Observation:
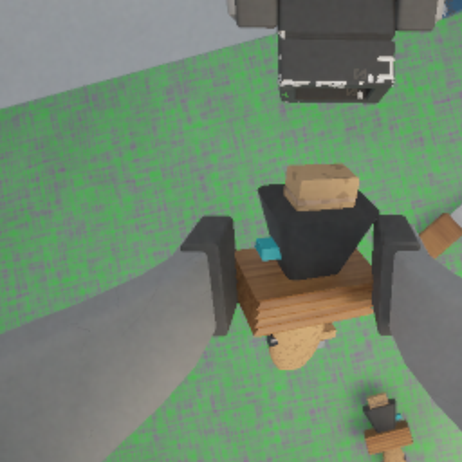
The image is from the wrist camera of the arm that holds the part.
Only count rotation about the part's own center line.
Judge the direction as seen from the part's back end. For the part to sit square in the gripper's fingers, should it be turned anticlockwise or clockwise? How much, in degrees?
Anticlockwise, 25°
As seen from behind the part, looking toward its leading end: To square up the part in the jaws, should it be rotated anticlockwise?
Yes
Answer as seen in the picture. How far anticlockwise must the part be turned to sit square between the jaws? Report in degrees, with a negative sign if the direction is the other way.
-25
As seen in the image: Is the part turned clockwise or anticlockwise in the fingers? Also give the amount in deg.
Anticlockwise, 25°
